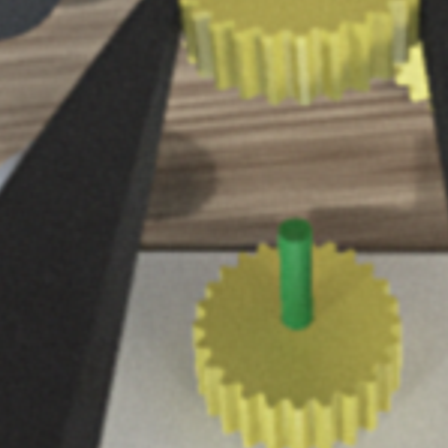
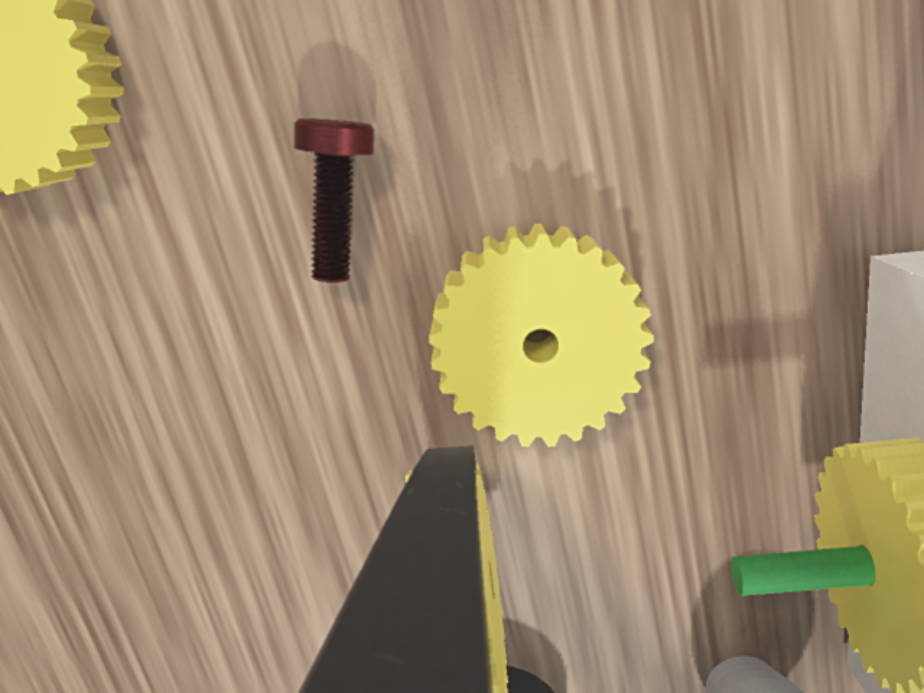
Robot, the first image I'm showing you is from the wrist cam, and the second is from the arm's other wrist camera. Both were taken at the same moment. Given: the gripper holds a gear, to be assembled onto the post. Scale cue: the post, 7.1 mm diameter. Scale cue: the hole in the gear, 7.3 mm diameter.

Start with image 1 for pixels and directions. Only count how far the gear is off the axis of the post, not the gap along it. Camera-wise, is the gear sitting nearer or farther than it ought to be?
farther
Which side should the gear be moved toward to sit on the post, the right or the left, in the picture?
left
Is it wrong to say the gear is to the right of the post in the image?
No
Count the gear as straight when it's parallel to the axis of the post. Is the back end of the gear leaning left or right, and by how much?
Left, 2°
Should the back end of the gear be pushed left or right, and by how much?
Right, 2°
